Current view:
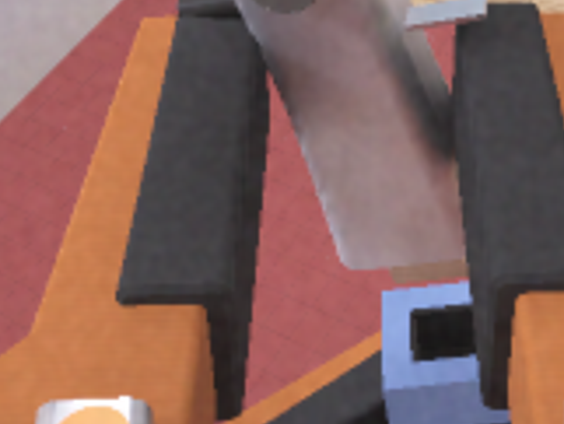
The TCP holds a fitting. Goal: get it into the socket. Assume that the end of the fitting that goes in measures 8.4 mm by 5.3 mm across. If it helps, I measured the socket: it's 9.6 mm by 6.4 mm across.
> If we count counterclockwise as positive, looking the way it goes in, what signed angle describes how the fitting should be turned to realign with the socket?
10°
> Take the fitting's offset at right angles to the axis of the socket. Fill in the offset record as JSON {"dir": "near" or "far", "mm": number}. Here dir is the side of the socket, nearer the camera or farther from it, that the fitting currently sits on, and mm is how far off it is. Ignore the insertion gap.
{"dir": "far", "mm": 1.9}
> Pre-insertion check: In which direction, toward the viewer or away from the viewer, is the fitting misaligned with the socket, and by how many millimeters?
Away from the viewer, 1.9 mm
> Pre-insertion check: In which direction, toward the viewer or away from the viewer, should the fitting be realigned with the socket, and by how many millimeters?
Toward the viewer, 1.9 mm
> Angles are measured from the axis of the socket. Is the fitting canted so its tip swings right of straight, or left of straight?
Right
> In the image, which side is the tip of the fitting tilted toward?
Right
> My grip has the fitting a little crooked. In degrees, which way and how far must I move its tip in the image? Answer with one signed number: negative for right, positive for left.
11°
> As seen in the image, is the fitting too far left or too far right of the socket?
Too far left
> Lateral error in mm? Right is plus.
-1.3 mm
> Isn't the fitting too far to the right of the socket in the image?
No
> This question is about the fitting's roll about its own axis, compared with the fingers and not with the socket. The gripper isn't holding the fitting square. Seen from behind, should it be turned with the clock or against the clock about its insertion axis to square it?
It should be turned against the clock.
